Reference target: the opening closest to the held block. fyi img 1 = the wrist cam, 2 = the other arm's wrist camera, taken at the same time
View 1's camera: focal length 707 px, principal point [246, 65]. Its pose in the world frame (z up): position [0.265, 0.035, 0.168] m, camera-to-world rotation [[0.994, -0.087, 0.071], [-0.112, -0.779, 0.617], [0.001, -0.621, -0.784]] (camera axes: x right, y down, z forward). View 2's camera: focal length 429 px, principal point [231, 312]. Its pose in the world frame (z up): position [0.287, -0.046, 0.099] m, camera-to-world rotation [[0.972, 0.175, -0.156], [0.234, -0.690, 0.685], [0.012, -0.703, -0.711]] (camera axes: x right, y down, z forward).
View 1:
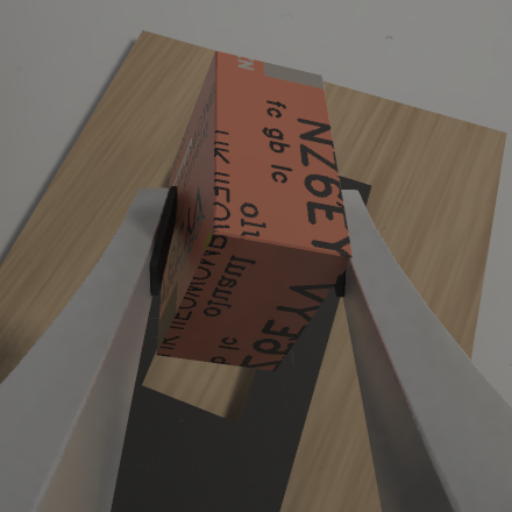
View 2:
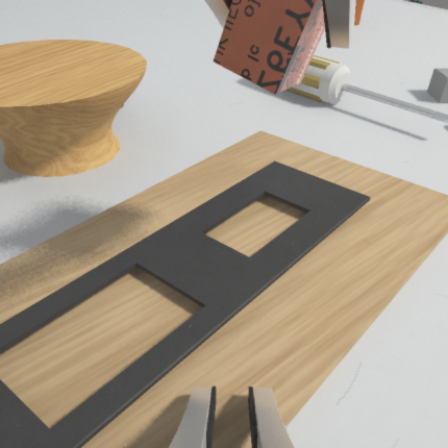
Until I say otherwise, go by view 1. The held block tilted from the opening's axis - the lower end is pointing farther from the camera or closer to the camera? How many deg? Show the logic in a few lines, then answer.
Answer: Lower end at [217, 262]
20 mm back along its center line: [257, 180]
If it were straight, that would be at [212, 202]
The difference has a component of 22.9 px farther from the camera
At about 6.49 px/mm, that's 22.9 / 6.49 = 3.5 mm
Its tail end leans asin(3.5 / 20) = 10° that way, so its lower end points closer to the camera
=> Closer, 10°
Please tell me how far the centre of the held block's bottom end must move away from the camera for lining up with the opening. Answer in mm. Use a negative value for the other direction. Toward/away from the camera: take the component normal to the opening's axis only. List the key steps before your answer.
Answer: View 1: lower end at [217, 262], opening at [221, 316]
View 2: lower end at [261, 74], opening at [257, 221]
Let g be the gap along the axis, d the offset away from view 1's camera, and s the offset to the right in view 1
s ≈ -0.1 mm
In view 1 it looks 8.1 mm out along the axis: 0.32 g + 0.95 d = 8.1
In view 2 it looks 38.9 mm out along the axis: 0.84 g + 0.54 d - 0.09 s = 38.9
Solving: g = 52.1 mm, d = -9.0 mm
=> +9.0
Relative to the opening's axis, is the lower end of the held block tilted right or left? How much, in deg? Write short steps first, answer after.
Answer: Lower end at [217, 262]
20 mm back along its center line: [257, 180]
If it were straight, that would be at [212, 202]
The difference has a component of 47.2 px right
At about 7.25 px/mm, that's 47.2 / 7.25 = 6.5 mm
Its tail end leans asin(6.5 / 20) = 19° that way, so its lower end points left
=> Left, 19°
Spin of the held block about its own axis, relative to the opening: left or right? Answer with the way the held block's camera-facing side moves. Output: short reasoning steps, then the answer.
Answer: Across its lower end, its midline runs from [163, 253] to [268, 271]
Matched to the opening, that would run from [168, 238] to [266, 286]
So it's rolled about 19° right
=> Right
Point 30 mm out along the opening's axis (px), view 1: [217, 263]
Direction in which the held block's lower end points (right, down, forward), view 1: [-0.31, 0.74, 0.60]
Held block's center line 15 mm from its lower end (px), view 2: [286, 11]
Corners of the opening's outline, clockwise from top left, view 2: [201, 232], [264, 191], [310, 210], [249, 257]
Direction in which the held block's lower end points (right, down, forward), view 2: [-0.37, 0.71, 0.59]
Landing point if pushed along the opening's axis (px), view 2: [252, 235]
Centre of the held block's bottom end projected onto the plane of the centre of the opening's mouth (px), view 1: [224, 360]
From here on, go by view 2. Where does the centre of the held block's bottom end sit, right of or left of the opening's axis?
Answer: Left
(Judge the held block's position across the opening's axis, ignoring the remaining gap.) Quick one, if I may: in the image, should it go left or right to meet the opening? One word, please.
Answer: right
